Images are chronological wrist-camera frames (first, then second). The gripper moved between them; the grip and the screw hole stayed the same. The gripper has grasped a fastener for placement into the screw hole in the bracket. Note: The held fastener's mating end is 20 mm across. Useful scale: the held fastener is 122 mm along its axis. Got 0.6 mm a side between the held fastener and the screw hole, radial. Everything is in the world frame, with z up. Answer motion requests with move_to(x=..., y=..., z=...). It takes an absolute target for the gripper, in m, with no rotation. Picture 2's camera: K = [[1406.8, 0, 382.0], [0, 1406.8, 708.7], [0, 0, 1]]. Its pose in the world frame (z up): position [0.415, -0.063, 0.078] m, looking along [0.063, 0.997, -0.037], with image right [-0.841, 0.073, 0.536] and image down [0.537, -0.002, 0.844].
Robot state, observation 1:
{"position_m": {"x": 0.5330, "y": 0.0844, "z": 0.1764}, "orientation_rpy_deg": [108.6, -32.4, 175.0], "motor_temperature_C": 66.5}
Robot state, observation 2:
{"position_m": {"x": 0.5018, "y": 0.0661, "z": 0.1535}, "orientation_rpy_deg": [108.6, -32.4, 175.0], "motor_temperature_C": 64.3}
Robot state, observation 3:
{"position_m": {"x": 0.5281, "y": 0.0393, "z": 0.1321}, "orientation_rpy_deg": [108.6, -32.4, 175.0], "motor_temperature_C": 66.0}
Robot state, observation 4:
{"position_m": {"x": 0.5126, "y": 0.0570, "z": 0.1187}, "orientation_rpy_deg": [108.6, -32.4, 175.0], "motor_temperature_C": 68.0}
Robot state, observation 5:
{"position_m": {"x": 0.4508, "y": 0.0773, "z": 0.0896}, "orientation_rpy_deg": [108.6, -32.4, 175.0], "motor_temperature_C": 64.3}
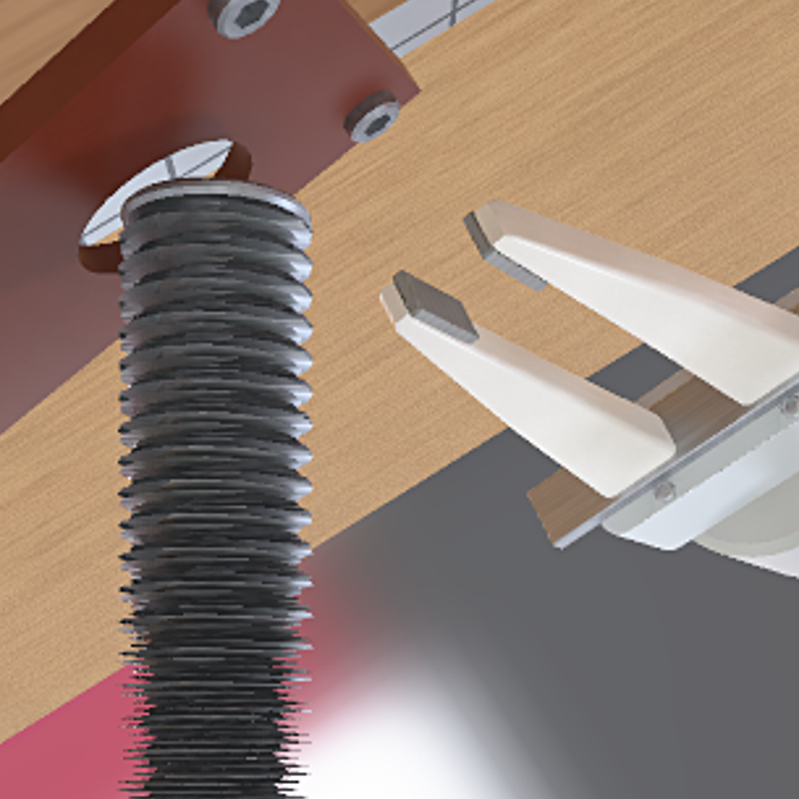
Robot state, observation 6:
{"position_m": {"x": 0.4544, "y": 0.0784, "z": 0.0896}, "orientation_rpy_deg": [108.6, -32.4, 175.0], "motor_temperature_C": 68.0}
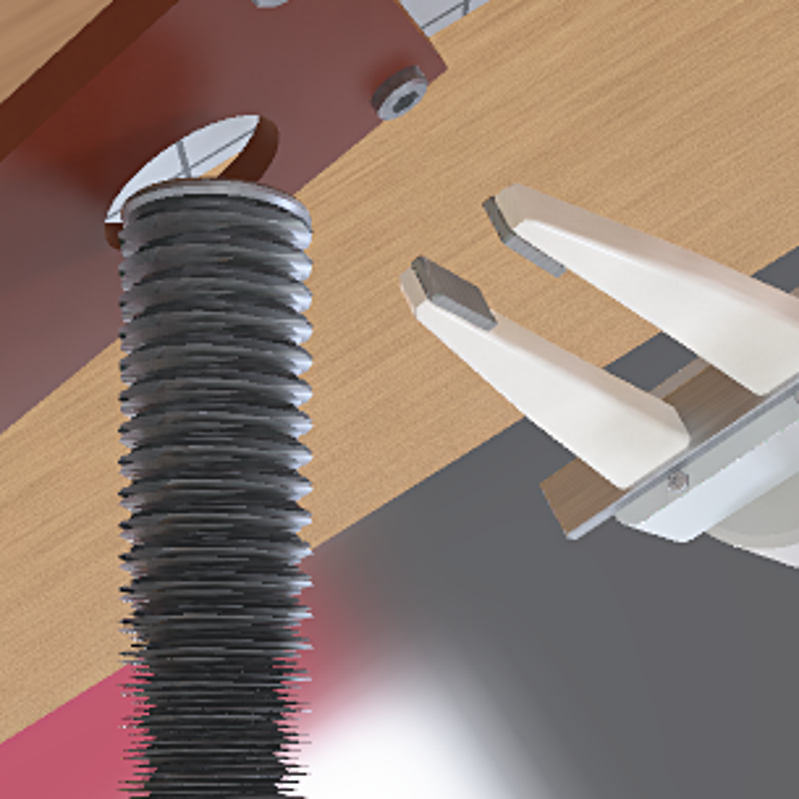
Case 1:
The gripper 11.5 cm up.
move_to(x=0.4544, y=0.0784, z=0.2046)
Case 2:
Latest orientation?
[108.6, -32.4, 175.0]
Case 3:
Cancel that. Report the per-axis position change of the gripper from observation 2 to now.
{"x": -0.0474, "y": 0.0123, "z": -0.0639}
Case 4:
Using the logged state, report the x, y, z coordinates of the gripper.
{"x": 0.4544, "y": 0.0784, "z": 0.0896}
